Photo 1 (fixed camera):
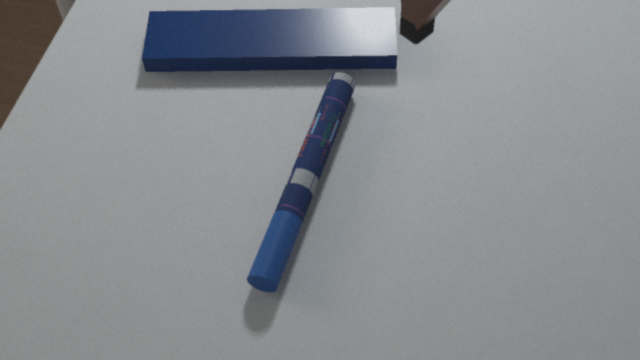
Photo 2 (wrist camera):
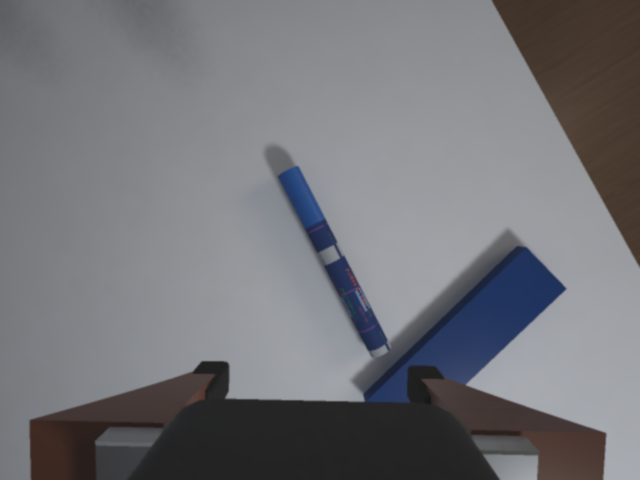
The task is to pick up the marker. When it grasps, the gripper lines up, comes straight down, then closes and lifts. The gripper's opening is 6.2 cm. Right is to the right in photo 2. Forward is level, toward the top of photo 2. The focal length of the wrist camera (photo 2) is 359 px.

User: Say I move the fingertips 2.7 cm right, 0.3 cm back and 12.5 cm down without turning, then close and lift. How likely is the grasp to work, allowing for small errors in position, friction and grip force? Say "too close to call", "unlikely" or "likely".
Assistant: too close to call

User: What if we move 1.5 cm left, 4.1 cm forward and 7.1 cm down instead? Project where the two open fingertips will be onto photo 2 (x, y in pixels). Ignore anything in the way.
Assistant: (234, 245) and (349, 248)

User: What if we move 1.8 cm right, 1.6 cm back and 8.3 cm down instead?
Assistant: (297, 341) and (403, 344)

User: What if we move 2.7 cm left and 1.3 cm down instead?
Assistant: (167, 362) and (328, 366)

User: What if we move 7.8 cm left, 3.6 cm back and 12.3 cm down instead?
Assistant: (163, 350) and (252, 352)

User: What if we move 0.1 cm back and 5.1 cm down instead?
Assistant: (256, 333) and (382, 336)

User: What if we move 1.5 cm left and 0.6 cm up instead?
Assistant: (181, 384) and (367, 388)
